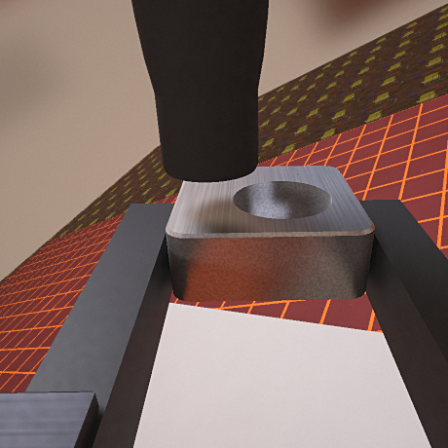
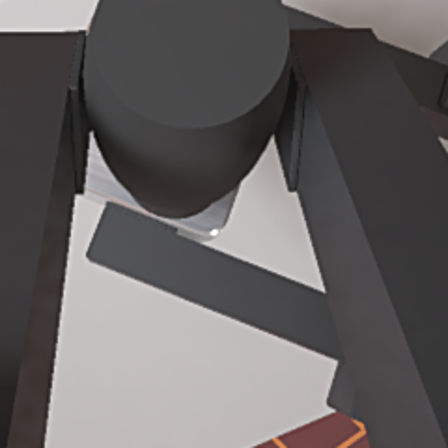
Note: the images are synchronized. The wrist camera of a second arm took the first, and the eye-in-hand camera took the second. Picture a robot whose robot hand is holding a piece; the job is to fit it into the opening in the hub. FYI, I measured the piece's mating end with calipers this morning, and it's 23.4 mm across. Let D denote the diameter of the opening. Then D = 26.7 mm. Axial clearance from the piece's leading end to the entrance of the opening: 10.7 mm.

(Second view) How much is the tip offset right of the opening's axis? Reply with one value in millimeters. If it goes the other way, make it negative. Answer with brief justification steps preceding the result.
Tip at [174, 167], opening at [179, 98]
Gap along the axis ≈ 10.7 mm
Pushed straight in, it lands at [173, 175]
Its miss has a component of 6.8 px left
Scale that way ≈ 4.15 px/mm
Offset = 6.8 / 4.15 = 1.6 mm
Answer: -1.6
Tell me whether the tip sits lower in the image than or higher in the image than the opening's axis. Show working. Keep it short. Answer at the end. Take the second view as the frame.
Tip at [174, 167], opening at [179, 98]
Gap along the axis ≈ 10.7 mm
Pushed straight in, it lands at [173, 175]
Its miss has a component of 77.0 px down in the image
Scale that way ≈ 4.07 px/mm
Offset = 77.0 / 4.07 = 18.9 mm
Answer: Lower
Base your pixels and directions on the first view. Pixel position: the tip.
[211, 167]
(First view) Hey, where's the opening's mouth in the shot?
[282, 198]
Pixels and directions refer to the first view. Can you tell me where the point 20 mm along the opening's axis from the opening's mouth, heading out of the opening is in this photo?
[284, 123]
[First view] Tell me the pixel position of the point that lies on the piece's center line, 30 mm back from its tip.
[203, 32]
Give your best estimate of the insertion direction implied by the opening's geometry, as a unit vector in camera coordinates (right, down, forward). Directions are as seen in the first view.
[0.01, 0.89, 0.46]
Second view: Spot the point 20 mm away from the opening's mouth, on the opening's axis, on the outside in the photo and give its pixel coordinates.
[182, 74]
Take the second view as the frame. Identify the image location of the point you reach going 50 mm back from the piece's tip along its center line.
[181, 112]
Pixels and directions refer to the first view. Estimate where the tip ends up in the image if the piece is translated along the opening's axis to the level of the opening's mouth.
[213, 206]
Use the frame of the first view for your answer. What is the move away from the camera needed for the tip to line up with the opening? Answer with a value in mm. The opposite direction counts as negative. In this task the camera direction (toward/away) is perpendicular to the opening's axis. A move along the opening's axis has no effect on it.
5.4
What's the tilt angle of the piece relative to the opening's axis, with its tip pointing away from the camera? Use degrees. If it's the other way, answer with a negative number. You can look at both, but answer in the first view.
0
